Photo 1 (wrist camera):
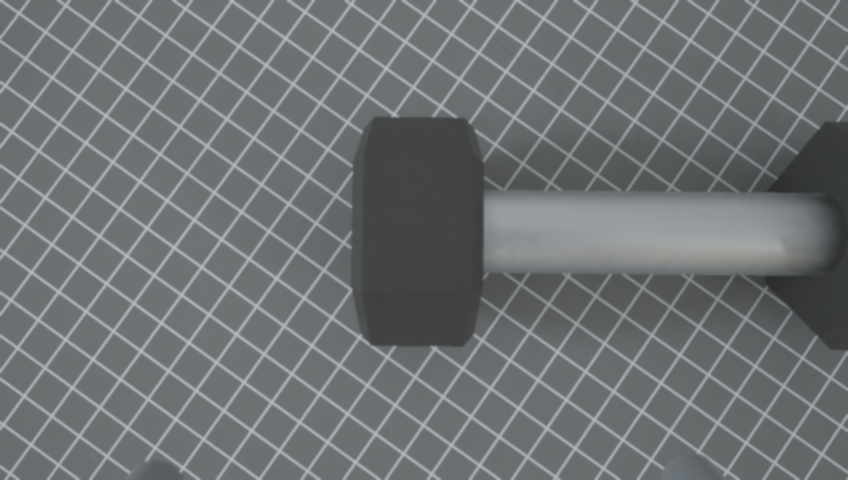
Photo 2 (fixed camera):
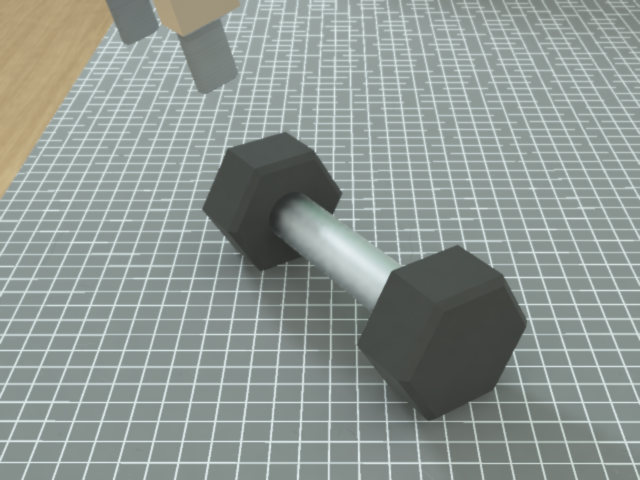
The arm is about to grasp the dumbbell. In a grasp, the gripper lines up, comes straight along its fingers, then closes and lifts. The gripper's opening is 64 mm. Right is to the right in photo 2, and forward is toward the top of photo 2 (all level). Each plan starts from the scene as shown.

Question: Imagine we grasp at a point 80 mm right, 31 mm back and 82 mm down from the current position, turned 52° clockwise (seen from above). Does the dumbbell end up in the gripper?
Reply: No

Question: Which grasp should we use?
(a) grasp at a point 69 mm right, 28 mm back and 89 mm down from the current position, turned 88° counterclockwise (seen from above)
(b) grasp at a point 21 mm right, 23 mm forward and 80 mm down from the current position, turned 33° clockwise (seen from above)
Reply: (a)

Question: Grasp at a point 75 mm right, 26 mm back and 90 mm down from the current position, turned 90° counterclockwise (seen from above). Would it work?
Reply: Yes.

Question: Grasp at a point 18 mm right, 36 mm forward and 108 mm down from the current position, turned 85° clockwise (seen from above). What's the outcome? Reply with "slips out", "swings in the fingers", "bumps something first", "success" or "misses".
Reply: bumps something first

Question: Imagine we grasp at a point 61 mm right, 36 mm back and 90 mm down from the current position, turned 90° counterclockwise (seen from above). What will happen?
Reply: It's held firmly, and lifts cleanly.

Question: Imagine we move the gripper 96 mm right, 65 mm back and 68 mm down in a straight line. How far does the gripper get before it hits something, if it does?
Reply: About 108 mm

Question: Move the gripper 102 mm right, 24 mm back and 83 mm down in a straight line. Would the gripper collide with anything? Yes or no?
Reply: Yes

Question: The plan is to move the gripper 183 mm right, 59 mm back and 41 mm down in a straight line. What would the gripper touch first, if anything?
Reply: Nothing
